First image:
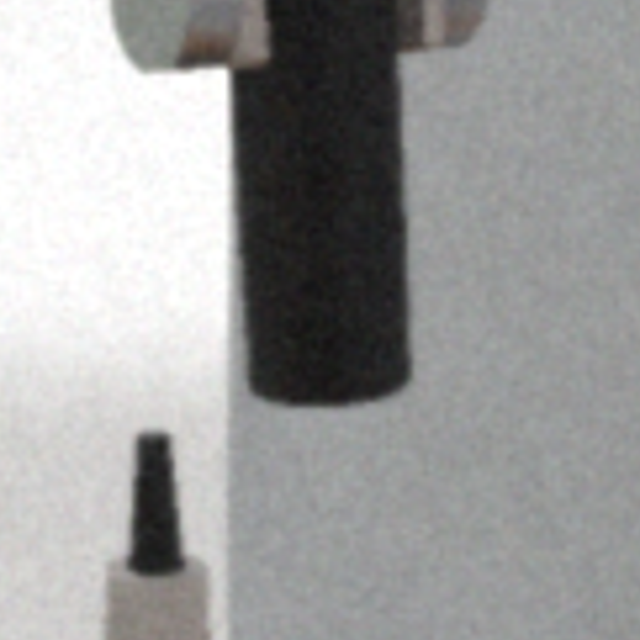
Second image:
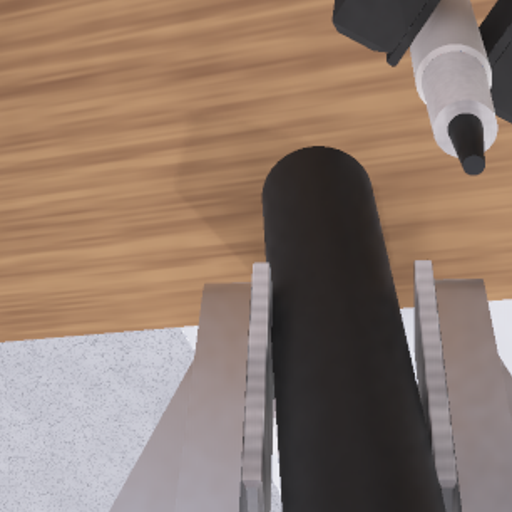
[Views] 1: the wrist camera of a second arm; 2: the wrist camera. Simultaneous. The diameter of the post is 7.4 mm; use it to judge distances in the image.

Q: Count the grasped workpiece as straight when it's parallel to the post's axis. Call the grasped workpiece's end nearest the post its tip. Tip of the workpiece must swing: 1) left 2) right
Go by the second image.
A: 2
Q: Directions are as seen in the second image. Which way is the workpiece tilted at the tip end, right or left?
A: Left
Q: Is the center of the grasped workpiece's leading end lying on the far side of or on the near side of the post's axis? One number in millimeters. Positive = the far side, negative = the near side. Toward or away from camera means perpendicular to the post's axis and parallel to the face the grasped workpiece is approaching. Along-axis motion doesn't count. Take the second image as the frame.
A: 1.3
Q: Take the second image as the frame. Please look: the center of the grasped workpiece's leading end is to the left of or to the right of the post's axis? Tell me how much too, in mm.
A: 15.7 mm left
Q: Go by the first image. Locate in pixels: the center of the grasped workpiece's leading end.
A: (329, 384)
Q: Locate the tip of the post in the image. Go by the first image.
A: (153, 435)
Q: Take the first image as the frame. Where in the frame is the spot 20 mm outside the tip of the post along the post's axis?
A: (147, 117)
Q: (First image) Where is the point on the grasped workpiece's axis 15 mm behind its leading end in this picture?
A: (318, 163)
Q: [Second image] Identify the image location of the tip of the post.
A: (473, 165)
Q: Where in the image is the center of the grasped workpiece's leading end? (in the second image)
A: (317, 195)
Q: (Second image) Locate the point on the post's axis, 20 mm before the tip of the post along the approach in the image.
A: (497, 266)
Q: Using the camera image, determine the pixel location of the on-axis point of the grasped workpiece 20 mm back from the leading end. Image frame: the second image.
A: (332, 298)
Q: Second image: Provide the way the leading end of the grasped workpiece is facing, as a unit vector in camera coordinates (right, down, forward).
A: [0.02, -0.36, 0.93]
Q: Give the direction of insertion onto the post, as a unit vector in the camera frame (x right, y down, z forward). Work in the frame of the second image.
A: [0.09, -0.36, 0.93]
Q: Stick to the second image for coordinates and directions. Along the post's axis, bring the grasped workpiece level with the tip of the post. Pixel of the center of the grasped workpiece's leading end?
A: (317, 193)
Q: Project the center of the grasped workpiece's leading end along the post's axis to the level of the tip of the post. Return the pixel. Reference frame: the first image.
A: (329, 392)
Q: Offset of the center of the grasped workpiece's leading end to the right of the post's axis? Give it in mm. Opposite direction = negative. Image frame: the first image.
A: 11.5
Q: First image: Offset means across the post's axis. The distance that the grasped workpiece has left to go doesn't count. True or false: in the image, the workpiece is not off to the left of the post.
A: True
